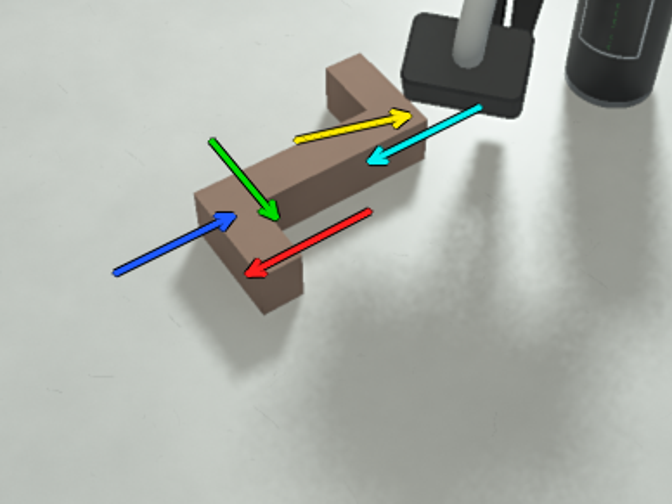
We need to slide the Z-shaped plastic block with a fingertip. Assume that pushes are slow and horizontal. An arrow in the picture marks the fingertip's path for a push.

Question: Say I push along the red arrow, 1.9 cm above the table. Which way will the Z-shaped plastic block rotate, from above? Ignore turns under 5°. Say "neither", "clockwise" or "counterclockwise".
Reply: clockwise
